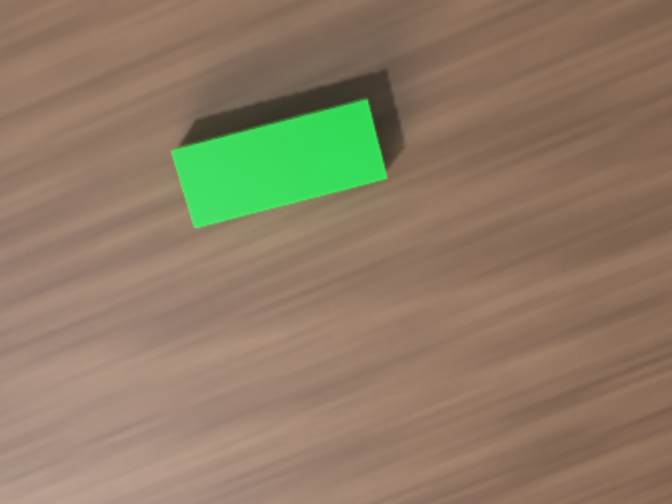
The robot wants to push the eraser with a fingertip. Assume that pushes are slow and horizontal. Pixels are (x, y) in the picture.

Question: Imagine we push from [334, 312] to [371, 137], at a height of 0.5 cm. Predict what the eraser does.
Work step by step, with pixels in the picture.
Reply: In the picture, it goes mostly up.
The center of mass is at [281, 162].
The push's line passes right of the center of mass.
Pushing up, right of the center of mass, turns it counterclockwise.
Answer: It slides, and turns counterclockwise by about 30° (seen from above).
